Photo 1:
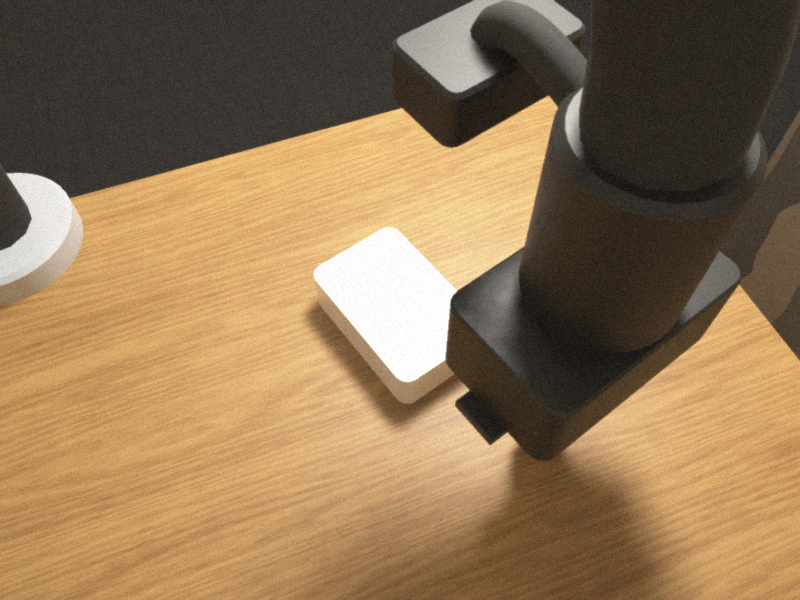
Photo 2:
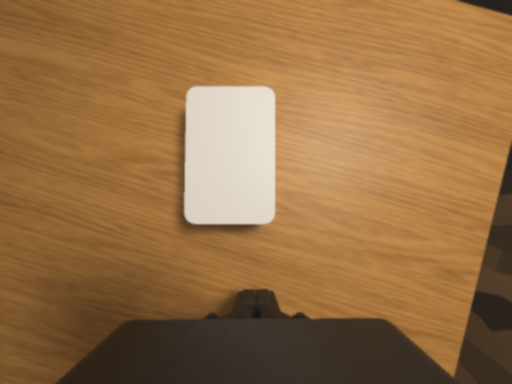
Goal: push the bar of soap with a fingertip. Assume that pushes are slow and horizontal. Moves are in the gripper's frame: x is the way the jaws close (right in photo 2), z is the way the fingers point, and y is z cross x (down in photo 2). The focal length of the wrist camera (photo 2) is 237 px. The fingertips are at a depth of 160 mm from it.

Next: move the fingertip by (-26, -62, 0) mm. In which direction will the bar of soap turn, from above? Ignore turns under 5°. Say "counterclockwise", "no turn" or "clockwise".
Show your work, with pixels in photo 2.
The push goes from (255, 301) to (217, 209).
In photo 2, it goes mostly up.
The center of mass is at (232, 158).
The push's line passes left of the center of mass.
Pushing up, left of the center of mass, turns it clockwise.
Answer: clockwise

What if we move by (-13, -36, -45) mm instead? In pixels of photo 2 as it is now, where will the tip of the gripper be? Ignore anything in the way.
(229, 264)

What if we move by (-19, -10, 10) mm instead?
(229, 281)
